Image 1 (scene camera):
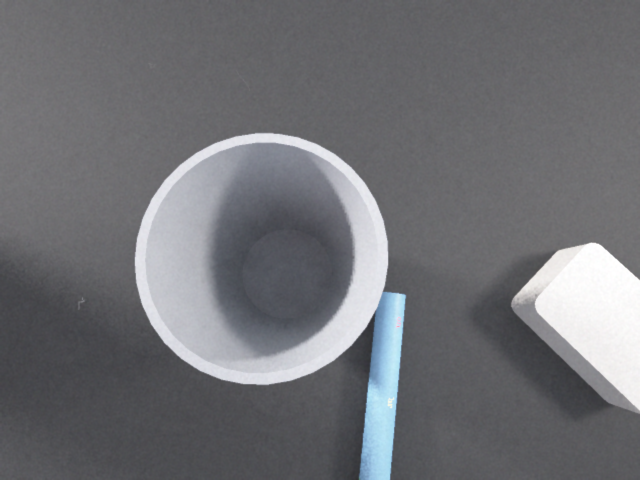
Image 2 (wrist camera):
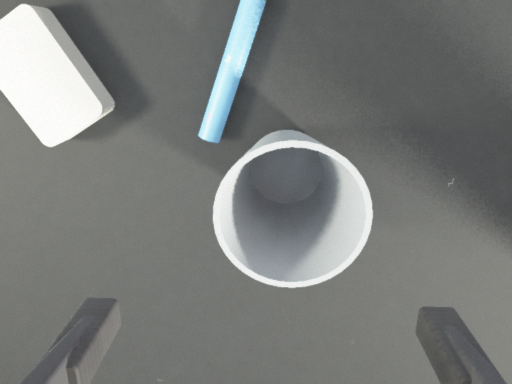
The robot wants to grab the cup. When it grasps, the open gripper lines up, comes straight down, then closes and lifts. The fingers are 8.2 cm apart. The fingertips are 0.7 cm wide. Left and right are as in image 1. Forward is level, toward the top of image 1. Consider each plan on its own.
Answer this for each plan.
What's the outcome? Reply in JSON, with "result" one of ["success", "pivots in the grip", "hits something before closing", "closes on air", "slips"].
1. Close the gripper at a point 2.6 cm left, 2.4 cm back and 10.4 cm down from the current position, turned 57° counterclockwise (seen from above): {"result": "closes on air"}
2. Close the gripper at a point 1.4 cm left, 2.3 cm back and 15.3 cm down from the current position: {"result": "slips"}
